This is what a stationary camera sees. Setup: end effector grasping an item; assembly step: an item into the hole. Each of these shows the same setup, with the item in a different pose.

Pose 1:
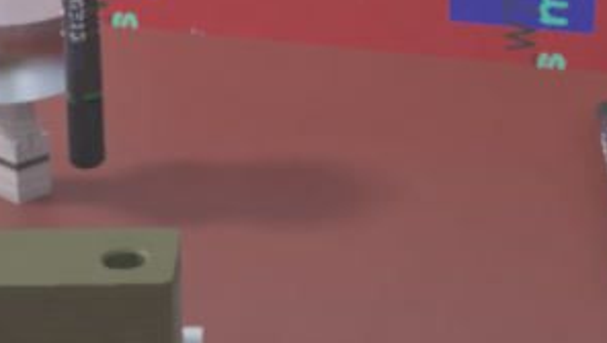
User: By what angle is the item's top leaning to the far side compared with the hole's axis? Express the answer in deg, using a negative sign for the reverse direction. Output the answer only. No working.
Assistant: 2

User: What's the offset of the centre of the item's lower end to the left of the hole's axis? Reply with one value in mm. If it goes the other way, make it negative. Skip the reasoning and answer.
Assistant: 6.9

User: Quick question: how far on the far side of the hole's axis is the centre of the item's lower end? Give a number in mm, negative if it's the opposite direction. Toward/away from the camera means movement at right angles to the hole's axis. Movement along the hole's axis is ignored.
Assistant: -9.9

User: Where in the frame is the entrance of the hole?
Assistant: x=124, y=258

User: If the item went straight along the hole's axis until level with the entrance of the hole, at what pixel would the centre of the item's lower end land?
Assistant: x=92, y=281

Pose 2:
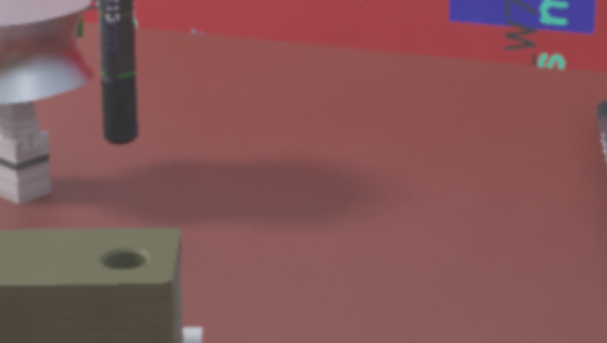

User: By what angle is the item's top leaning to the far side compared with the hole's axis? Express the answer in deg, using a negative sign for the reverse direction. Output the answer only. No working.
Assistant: 0

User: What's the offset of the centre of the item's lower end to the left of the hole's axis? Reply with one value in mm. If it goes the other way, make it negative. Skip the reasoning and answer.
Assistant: 0.0

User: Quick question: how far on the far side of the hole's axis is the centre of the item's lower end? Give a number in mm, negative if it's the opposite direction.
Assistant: 0.0

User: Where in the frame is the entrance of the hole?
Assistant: x=124, y=258

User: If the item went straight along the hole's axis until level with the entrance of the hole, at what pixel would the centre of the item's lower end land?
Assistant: x=124, y=258

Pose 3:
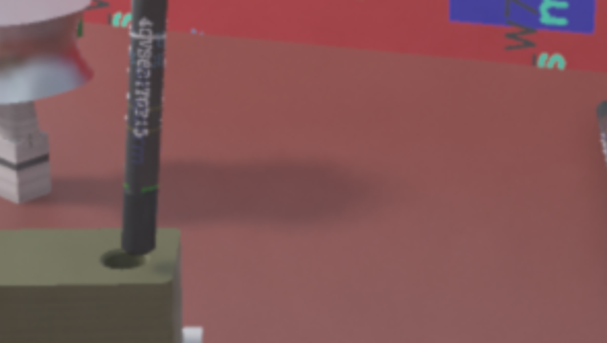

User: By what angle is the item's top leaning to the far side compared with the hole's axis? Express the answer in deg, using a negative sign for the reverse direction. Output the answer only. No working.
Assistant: 1

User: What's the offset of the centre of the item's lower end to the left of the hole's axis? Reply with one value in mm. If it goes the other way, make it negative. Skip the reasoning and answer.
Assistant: -2.8

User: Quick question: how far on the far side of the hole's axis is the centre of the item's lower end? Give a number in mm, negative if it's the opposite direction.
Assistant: -4.2

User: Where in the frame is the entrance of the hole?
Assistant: x=124, y=258

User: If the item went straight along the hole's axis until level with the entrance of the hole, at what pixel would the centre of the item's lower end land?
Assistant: x=138, y=266

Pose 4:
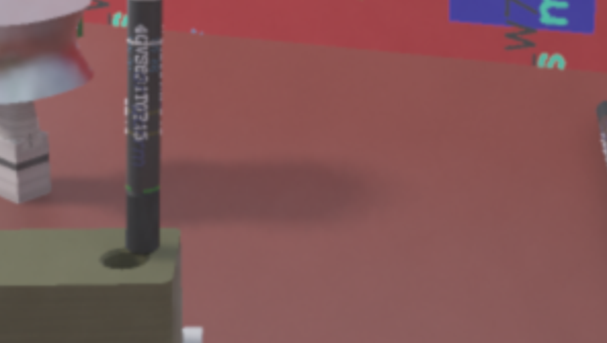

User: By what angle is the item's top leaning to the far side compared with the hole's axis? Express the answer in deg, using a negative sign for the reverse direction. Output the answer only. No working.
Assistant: -1

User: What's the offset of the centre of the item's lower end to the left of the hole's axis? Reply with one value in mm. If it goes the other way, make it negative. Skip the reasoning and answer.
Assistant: -3.8

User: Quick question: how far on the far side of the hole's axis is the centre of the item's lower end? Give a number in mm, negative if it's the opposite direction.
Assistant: 3.1

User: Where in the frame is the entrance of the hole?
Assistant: x=124, y=258

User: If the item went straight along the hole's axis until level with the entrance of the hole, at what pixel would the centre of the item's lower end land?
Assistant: x=142, y=251

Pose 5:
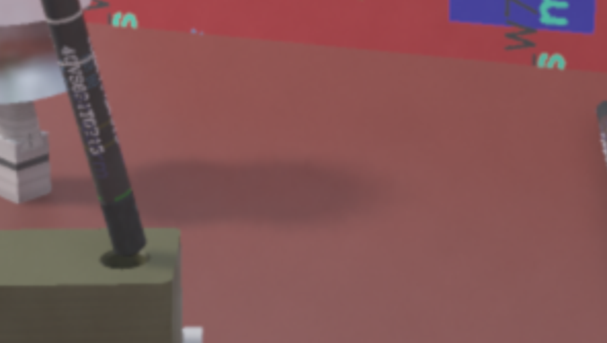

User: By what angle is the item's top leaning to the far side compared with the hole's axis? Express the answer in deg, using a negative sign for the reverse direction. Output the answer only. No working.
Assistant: -9

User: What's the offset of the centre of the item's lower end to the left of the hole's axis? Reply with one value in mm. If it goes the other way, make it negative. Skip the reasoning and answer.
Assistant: -1.3

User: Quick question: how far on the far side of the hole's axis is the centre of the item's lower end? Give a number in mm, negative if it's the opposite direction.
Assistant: 0.9

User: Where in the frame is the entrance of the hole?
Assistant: x=124, y=258

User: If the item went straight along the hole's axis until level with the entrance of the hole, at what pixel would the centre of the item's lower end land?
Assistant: x=131, y=256

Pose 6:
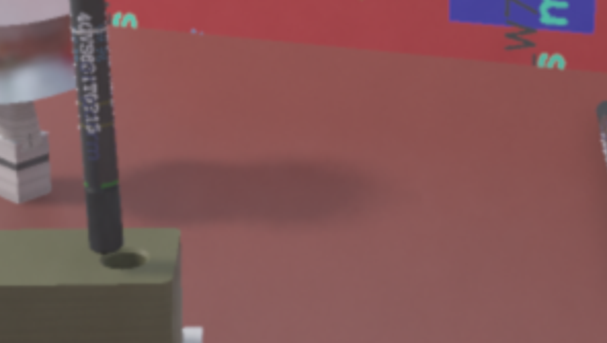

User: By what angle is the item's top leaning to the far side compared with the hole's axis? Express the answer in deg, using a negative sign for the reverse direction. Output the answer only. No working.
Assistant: 5

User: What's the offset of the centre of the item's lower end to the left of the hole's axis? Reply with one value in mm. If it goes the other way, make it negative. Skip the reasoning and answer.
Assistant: 3.7

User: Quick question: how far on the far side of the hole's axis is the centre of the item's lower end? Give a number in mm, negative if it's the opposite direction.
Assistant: -2.4

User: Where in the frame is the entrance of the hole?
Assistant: x=124, y=258

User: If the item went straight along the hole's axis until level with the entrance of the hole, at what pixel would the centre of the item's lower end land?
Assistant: x=107, y=264

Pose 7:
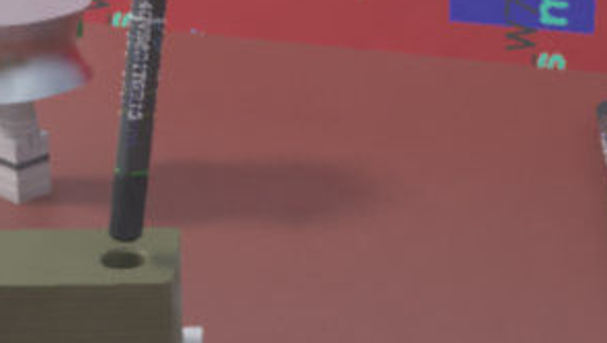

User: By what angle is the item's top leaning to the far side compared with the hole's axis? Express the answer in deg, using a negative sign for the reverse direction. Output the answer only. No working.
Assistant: 7

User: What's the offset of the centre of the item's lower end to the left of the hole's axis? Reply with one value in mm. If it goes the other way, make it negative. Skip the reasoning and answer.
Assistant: -0.1

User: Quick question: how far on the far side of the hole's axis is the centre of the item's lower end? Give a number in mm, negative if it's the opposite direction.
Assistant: 0.0

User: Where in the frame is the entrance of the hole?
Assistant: x=124, y=258

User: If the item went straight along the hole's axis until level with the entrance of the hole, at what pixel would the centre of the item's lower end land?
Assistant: x=125, y=258

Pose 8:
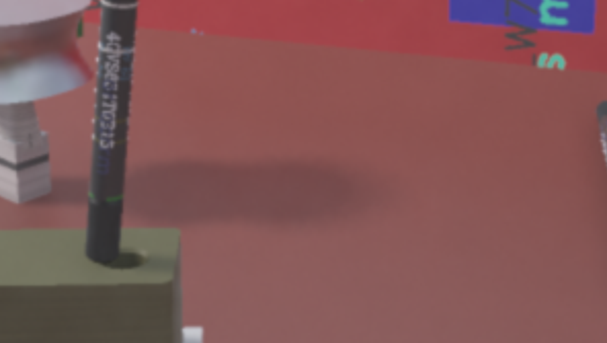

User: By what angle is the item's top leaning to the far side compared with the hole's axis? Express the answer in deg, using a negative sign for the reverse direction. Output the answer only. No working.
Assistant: -2

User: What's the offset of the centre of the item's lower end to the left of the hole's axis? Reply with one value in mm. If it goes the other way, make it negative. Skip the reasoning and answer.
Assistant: 4.8

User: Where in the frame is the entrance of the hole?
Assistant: x=124, y=258

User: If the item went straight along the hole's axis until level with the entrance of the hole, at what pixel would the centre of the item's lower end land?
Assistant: x=102, y=259
